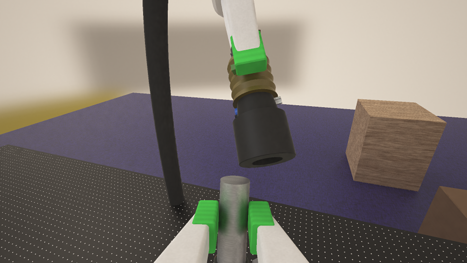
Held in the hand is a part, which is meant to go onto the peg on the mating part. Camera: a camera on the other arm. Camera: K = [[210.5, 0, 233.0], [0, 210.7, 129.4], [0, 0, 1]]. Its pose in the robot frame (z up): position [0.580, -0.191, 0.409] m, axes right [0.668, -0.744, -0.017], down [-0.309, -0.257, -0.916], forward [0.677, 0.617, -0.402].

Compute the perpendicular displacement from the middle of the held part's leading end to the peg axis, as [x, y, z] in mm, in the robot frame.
[-9.1, 9.4, 1.1]

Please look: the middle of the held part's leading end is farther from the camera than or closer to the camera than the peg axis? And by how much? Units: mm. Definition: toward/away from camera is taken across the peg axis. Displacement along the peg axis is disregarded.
farther, 2 mm

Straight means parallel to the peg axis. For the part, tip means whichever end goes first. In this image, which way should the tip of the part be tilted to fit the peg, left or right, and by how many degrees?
Left, 13 degrees

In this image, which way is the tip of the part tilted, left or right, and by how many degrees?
Right, 13 degrees

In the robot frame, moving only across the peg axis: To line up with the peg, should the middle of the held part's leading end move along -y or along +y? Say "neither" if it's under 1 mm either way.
+y

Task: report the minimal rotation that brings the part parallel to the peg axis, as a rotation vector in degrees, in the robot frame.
[24, -12, -5]

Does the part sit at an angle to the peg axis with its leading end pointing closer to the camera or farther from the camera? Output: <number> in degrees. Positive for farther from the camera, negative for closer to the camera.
-24

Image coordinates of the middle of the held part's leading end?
(267, 161)

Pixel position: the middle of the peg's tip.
(235, 179)

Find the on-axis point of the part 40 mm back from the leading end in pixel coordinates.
(251, 81)

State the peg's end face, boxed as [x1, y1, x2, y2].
[220, 175, 250, 184]

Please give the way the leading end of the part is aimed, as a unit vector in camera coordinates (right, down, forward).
[0.14, 0.92, -0.35]

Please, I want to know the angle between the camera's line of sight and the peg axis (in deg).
73°

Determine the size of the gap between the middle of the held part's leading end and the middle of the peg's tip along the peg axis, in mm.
8 mm

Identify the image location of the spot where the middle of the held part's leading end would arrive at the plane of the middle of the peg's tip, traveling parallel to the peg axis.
(266, 180)
